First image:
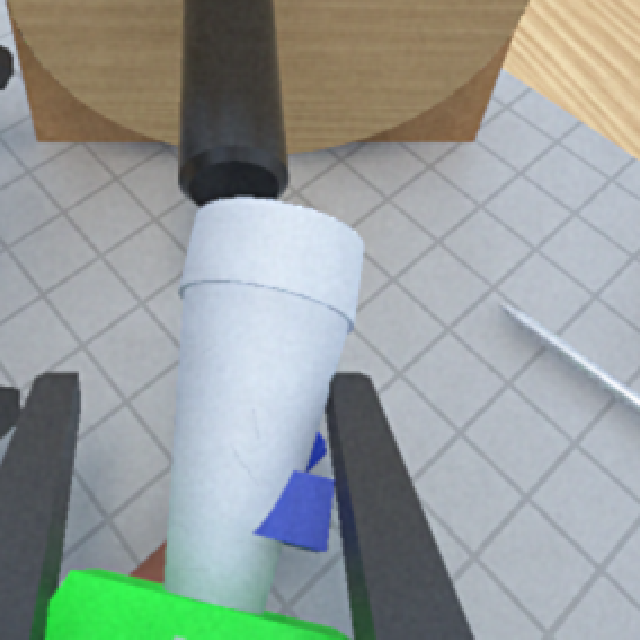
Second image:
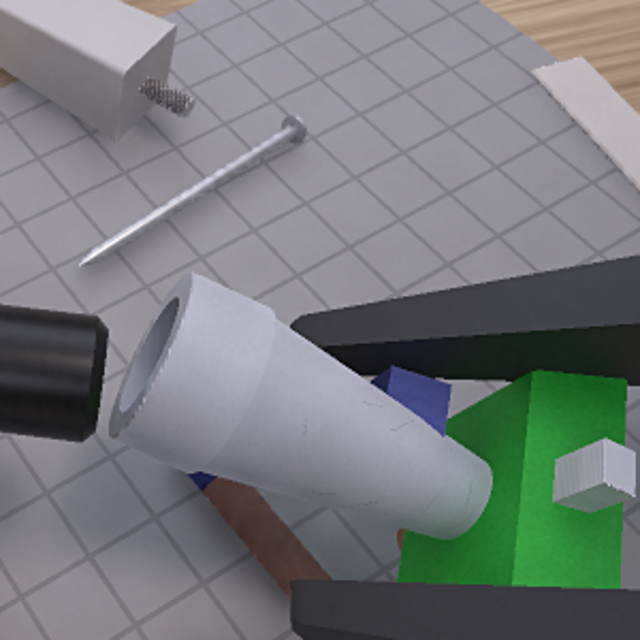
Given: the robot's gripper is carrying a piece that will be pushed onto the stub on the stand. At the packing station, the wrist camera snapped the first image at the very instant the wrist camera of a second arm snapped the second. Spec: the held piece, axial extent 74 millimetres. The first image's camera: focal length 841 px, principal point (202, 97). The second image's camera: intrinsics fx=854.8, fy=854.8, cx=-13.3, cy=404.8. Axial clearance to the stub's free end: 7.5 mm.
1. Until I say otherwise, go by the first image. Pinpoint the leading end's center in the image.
(278, 233)
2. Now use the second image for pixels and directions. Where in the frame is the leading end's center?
(148, 354)
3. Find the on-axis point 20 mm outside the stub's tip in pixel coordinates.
(224, 396)
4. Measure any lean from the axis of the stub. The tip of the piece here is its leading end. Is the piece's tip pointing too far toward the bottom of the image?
No
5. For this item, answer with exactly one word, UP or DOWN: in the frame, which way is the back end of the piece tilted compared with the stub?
DOWN
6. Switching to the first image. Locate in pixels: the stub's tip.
(233, 189)
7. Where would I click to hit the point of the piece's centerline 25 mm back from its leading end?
(254, 369)
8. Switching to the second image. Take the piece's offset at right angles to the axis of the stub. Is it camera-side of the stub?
No.
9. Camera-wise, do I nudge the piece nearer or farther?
nearer
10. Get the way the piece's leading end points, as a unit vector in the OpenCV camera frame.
[-0.91, -0.42, -0.02]
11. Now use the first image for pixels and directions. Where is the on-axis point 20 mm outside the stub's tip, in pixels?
(236, 283)
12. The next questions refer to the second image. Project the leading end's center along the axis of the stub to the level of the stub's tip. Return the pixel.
(104, 349)
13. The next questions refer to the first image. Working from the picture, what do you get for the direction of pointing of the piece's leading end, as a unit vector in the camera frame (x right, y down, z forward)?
[0.21, -0.86, 0.46]
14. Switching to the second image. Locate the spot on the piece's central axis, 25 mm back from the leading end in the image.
(279, 415)
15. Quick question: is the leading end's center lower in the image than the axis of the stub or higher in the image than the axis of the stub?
higher
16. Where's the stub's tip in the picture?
(101, 381)
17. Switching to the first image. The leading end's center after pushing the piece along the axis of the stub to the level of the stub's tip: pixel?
(276, 199)
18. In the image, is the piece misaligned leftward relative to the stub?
No
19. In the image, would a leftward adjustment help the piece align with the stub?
Yes
